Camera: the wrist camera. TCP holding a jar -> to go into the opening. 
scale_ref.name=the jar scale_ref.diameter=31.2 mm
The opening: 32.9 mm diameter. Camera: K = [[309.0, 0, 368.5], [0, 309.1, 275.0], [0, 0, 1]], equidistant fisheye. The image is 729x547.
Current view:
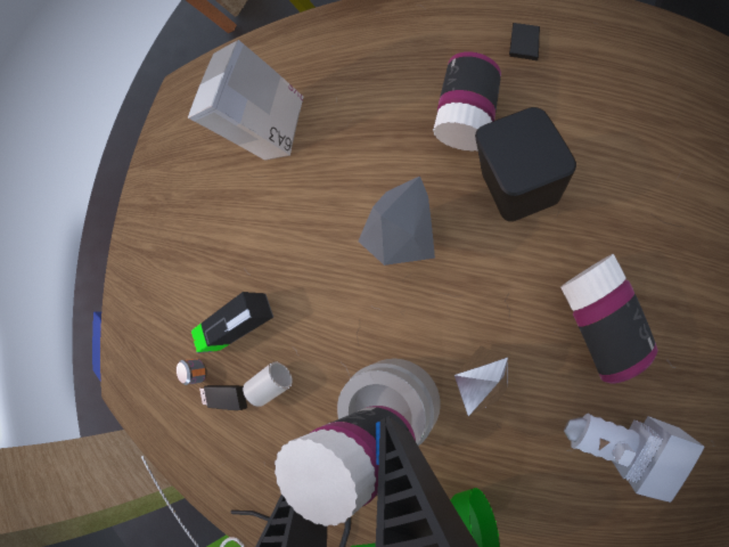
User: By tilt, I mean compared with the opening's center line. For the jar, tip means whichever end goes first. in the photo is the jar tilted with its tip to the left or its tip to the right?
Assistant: right
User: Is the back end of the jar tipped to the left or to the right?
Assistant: left
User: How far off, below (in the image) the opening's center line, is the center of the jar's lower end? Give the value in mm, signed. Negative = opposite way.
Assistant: +3.9
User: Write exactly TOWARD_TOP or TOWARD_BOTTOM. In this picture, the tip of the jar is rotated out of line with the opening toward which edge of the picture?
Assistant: TOWARD_BOTTOM
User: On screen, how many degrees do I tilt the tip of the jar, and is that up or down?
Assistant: 5°, up
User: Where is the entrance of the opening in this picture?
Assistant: [378, 416]
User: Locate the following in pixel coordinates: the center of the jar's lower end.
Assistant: [382, 438]
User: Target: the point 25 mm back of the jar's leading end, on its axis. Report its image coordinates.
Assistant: [354, 458]
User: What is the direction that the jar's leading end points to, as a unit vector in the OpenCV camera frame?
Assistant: [0.44, 0.17, 0.88]
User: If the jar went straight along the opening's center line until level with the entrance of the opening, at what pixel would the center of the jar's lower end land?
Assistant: [394, 426]
